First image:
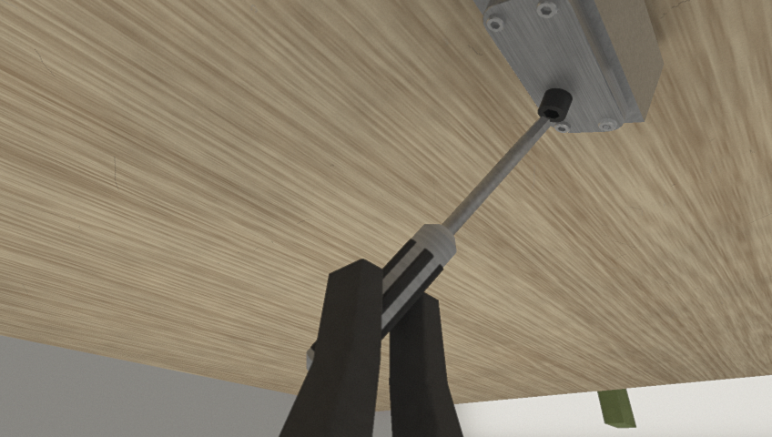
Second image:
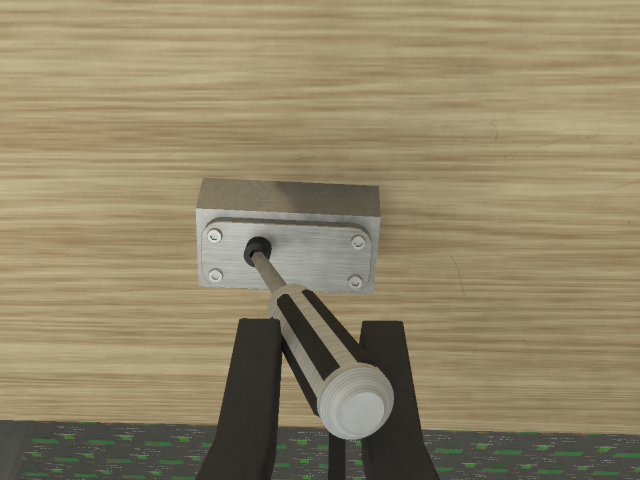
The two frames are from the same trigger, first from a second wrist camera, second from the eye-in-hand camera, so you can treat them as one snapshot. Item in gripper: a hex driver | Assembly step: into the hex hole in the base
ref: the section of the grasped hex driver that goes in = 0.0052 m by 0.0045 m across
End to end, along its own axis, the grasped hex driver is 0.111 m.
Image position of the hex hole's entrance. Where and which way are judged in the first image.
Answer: (551, 114)

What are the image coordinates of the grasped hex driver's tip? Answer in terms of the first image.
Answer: (545, 121)

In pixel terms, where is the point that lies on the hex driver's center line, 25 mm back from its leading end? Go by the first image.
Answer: (501, 170)

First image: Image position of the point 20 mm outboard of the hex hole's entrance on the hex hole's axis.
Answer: (531, 163)

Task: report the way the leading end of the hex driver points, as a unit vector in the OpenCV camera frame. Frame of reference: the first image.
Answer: [0.67, -0.70, 0.23]

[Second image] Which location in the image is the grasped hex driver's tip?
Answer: (258, 257)

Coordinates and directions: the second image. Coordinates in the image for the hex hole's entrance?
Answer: (256, 255)

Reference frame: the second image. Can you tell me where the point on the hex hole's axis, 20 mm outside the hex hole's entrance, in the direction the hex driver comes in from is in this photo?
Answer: (249, 279)

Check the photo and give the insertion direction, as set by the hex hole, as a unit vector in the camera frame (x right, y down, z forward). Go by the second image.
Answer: [0.01, -0.36, 0.93]

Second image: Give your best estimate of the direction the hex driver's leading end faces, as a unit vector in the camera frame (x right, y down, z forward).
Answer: [-0.26, -0.20, 0.94]

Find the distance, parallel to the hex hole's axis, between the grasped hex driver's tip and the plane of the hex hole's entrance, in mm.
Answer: 3.6 mm

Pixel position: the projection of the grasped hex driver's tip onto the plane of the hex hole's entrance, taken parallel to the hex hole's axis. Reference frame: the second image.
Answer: (259, 254)

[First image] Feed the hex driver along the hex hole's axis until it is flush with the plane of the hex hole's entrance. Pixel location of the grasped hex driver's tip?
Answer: (548, 112)

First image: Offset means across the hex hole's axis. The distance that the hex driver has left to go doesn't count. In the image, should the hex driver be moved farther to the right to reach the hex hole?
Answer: Yes

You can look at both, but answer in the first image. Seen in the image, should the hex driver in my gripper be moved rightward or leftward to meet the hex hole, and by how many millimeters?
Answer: Rightward, 1.1 mm

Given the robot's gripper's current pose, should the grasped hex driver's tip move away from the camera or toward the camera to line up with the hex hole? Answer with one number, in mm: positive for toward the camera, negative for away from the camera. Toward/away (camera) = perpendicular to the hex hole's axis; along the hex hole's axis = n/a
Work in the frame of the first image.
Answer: -0.4

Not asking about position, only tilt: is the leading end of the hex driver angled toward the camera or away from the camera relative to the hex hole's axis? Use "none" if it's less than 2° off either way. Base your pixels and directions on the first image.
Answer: away

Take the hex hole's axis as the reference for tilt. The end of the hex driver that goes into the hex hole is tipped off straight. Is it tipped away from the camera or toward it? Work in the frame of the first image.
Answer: away

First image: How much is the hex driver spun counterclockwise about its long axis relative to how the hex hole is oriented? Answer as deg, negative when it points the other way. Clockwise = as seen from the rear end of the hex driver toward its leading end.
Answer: 2

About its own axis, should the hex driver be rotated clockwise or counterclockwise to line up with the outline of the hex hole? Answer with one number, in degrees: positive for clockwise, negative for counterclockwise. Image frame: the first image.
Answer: 2

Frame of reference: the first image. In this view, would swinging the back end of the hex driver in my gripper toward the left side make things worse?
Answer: Yes

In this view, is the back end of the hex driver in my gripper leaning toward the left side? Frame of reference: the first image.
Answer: Yes
